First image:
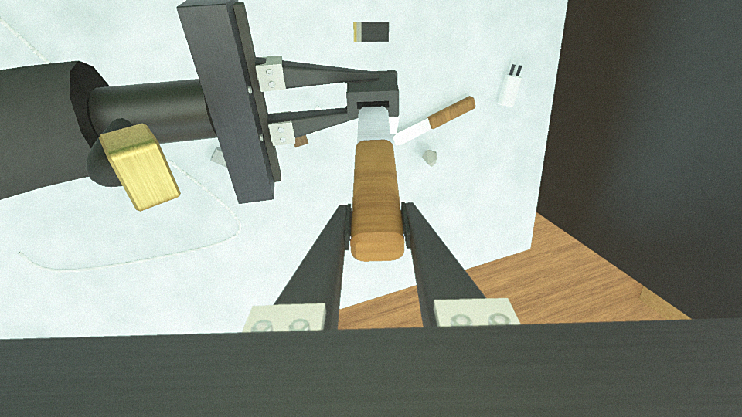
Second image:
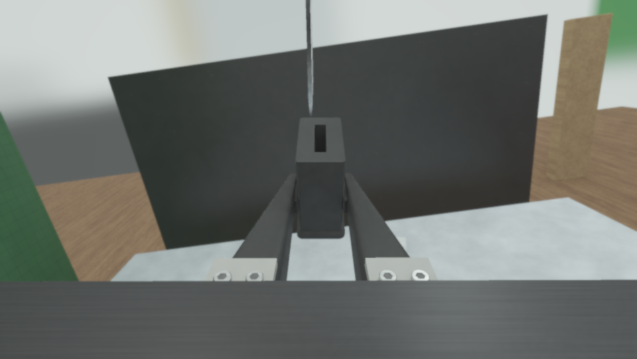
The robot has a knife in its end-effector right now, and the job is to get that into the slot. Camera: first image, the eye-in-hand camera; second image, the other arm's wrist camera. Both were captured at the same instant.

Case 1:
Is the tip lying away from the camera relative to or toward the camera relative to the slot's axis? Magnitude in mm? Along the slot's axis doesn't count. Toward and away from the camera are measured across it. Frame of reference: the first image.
3.5 mm toward
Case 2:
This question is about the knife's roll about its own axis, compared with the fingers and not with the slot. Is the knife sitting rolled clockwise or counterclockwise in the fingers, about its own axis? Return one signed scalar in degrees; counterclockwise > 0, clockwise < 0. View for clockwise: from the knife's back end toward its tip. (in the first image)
0
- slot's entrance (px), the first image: x=373, y=104
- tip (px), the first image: x=373, y=107
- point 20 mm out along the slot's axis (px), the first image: x=373, y=116
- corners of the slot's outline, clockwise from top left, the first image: x=356, y=102, x=389, y=100, x=389, y=107, x=357, y=108
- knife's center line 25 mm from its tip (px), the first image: x=373, y=123
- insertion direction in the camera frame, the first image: [-0.01, -0.61, 0.79]
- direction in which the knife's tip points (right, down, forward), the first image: [-0.01, -0.61, 0.79]
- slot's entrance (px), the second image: x=320, y=137
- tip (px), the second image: x=311, y=108
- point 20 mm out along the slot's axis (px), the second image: x=320, y=91
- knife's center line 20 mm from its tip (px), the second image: x=310, y=56
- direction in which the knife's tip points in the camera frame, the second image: [0.01, 0.79, 0.61]
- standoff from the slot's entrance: 12.8 mm
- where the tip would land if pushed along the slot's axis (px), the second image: x=312, y=137
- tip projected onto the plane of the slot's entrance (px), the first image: x=372, y=99
